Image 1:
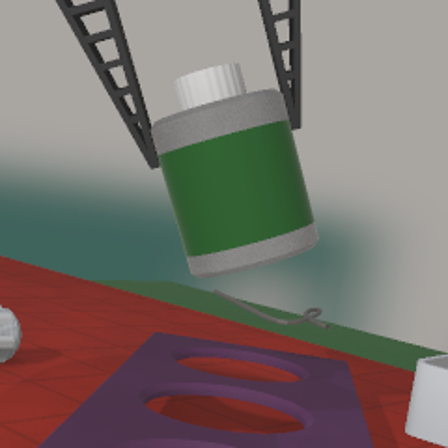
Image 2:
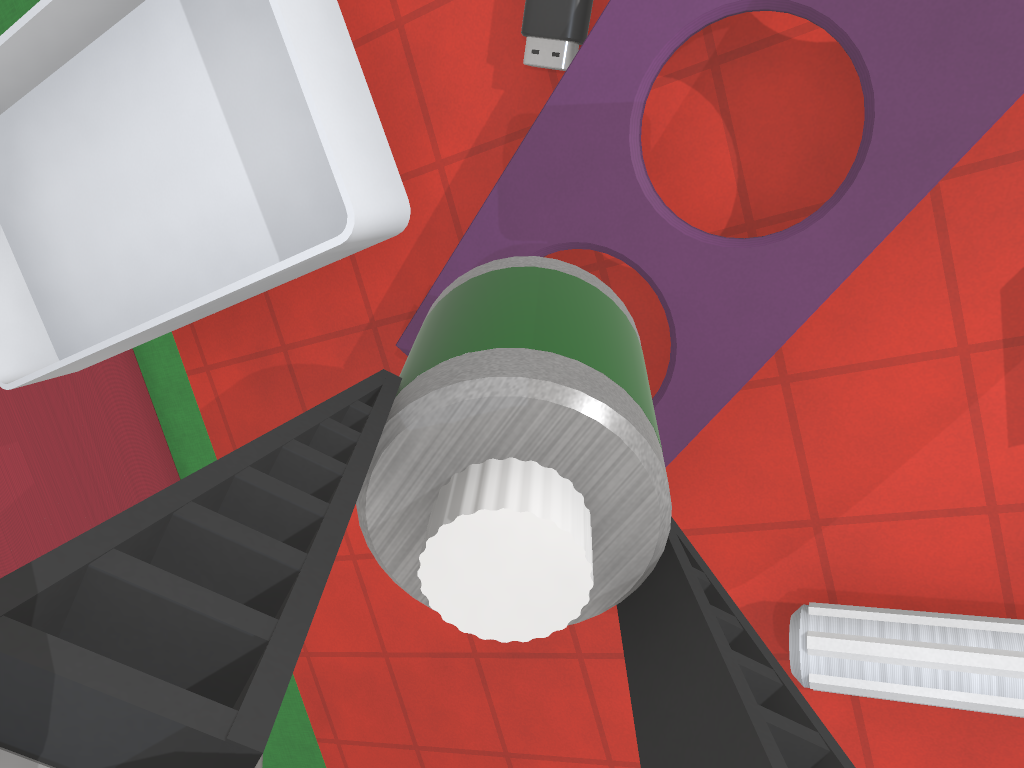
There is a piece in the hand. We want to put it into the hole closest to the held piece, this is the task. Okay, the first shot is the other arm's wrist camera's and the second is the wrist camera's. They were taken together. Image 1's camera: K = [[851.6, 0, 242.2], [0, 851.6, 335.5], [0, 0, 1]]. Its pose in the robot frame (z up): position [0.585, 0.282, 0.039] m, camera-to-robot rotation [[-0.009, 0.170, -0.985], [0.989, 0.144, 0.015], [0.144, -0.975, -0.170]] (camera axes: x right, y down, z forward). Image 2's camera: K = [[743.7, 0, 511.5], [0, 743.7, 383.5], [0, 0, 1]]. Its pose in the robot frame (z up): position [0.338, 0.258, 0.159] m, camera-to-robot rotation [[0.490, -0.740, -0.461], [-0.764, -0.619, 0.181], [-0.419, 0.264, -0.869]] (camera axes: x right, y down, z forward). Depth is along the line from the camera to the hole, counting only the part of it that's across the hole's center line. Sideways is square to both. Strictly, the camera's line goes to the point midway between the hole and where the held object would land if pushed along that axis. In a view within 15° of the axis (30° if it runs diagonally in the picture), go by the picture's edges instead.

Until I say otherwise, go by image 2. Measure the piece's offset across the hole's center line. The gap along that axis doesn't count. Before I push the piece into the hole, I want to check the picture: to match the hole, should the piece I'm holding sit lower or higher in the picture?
lower
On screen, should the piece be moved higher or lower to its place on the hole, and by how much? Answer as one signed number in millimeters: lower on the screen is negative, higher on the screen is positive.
-2.6 mm
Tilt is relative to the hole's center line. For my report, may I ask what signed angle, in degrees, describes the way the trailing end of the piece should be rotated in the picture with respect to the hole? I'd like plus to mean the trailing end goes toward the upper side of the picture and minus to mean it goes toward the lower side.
+21°
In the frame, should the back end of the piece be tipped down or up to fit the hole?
up
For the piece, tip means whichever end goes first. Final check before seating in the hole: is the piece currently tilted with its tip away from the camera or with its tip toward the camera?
It is tilted with its tip 11° away from the camera.
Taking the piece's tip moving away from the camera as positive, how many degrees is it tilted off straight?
11°
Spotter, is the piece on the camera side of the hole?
Yes
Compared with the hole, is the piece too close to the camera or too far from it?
Too close
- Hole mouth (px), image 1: [240, 363]
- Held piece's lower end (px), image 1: [256, 260]
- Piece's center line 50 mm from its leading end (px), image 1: [220, 127]
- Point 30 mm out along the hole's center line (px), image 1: [251, 287]
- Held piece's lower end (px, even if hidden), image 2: [529, 359]
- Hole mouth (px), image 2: [577, 342]
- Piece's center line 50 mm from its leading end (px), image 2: [514, 495]
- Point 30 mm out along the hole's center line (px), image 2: [534, 370]
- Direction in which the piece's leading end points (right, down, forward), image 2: [0.07, -0.47, 0.88]
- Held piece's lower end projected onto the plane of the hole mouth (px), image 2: [589, 324]
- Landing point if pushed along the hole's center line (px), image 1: [240, 367]
